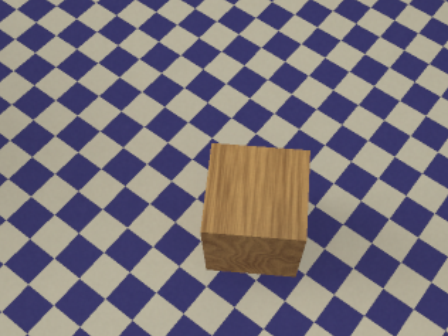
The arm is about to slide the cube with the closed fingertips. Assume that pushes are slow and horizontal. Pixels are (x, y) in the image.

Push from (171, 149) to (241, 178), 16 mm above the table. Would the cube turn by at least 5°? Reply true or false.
true
